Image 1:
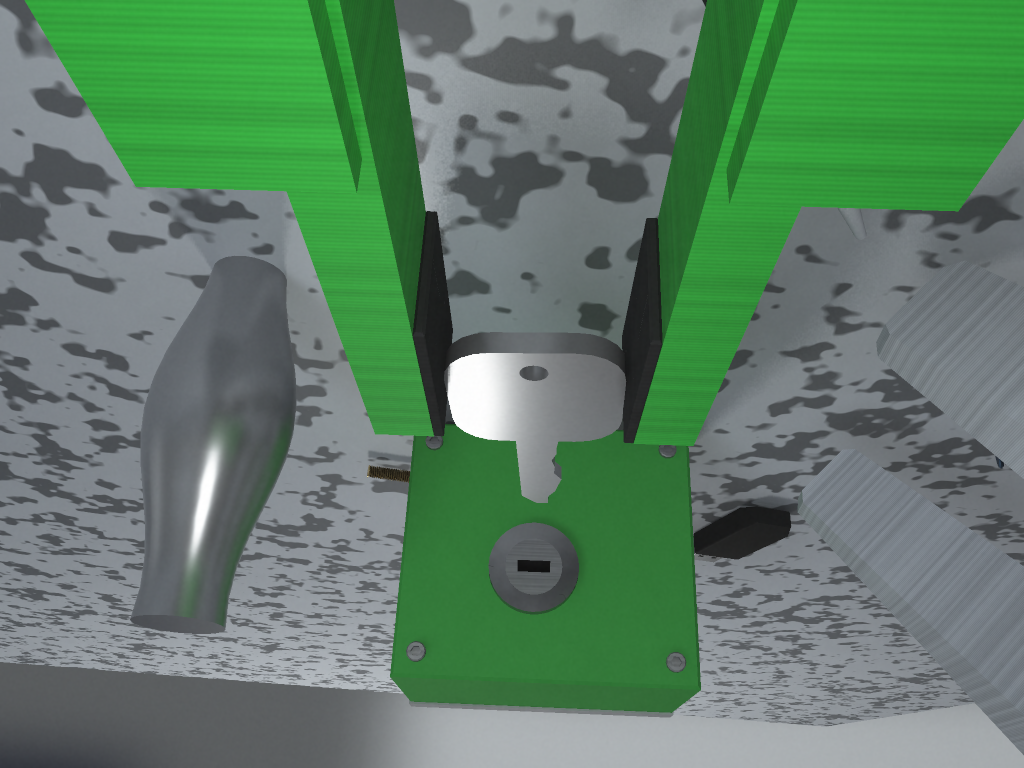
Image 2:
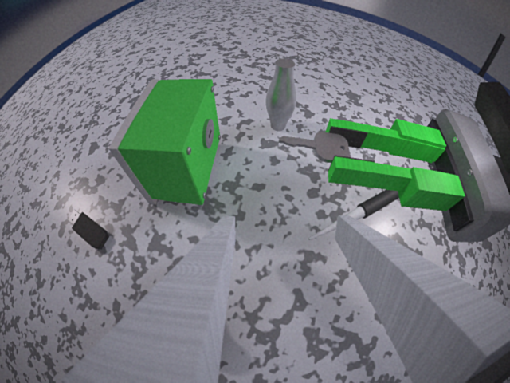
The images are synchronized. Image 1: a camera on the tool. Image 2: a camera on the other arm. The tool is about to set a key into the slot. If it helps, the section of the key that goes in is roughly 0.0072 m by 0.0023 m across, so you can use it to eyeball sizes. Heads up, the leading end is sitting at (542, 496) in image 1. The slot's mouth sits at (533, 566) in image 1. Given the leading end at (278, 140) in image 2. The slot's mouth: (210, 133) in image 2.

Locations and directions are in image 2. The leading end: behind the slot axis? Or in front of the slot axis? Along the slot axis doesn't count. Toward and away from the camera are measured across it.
In front
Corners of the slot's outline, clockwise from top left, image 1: (517, 559), (550, 561), (550, 572), (517, 571)
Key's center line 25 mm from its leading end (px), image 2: (314, 145)
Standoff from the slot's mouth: 4.80 cm
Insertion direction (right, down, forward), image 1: [0.01, 0.45, 0.89]
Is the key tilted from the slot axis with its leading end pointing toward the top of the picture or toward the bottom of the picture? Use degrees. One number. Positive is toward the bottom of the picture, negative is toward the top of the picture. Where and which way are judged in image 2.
-1
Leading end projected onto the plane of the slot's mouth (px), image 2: (209, 134)
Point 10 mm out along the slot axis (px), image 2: (223, 134)
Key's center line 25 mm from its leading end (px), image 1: (538, 433)
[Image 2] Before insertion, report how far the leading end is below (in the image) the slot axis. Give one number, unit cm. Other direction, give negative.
0.06
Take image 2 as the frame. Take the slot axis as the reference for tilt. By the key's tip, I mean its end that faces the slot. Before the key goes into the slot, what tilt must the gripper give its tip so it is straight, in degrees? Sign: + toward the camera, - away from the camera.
-5°
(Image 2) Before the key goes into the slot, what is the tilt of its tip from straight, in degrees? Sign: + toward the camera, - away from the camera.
+5°
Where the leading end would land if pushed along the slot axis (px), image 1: (537, 566)
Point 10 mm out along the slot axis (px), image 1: (534, 554)
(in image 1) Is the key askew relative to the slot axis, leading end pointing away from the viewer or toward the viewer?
Toward
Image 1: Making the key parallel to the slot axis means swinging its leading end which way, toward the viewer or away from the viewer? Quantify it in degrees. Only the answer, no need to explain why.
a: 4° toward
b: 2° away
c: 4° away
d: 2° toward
c
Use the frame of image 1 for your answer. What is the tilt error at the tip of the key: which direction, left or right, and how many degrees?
Right, 3°
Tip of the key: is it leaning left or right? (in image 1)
Right.
